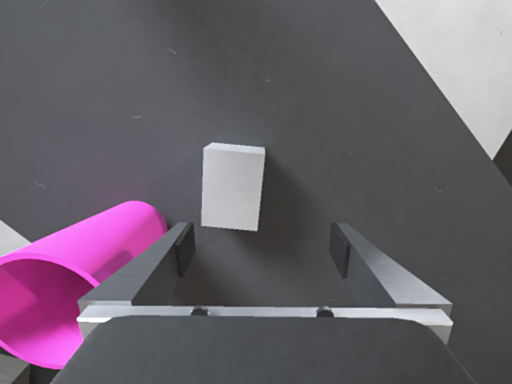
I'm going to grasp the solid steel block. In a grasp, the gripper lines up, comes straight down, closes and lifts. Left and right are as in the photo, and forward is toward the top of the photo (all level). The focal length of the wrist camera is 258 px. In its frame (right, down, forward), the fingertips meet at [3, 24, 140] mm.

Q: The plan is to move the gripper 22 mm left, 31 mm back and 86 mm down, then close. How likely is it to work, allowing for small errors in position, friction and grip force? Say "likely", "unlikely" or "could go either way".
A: could go either way

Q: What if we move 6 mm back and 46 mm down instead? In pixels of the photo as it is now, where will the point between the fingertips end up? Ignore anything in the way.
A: [261, 214]

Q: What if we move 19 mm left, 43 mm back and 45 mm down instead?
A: [236, 259]
